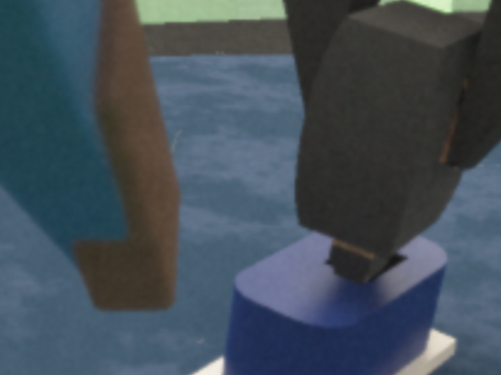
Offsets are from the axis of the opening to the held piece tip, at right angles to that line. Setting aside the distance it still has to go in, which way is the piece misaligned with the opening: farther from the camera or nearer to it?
Nearer

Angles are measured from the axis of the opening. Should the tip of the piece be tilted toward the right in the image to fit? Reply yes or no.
yes

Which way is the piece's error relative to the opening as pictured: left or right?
Left
